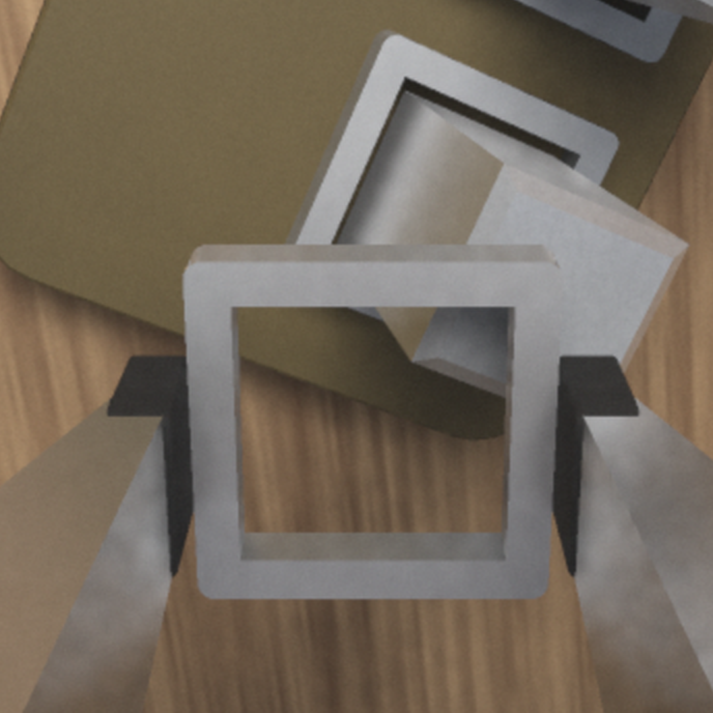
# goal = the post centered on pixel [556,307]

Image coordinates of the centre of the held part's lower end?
(373, 413)
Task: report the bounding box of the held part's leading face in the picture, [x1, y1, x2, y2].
[189, 243, 556, 569]
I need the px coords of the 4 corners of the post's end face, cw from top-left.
(517, 191), (673, 258), (593, 417), (438, 357)
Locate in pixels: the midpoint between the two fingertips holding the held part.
(373, 429)
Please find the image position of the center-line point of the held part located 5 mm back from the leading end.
(373, 431)
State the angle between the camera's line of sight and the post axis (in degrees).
24°
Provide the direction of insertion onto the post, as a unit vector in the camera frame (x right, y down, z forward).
[-0.19, -0.35, 0.92]
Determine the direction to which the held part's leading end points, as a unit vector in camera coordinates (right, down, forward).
[0.00, -0.37, 0.93]
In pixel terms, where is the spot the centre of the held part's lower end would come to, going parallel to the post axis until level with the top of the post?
(361, 392)
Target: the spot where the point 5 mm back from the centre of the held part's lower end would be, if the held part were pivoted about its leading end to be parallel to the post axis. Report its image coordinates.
(382, 430)
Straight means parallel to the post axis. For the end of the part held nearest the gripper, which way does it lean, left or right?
left
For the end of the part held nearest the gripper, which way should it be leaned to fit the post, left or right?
right
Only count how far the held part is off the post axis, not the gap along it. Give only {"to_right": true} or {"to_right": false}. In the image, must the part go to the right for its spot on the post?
{"to_right": true}
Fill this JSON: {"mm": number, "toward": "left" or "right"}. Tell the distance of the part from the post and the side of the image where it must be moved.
{"mm": 22.2, "toward": "right"}
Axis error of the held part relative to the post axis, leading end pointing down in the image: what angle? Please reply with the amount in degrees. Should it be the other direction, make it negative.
-1
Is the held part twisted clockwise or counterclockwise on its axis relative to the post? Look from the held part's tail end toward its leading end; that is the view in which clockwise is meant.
Counterclockwise
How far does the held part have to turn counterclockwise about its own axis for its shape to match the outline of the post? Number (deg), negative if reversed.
-25
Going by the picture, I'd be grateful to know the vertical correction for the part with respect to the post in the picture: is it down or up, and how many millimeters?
Up, 8.5 mm
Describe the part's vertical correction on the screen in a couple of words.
Move it up
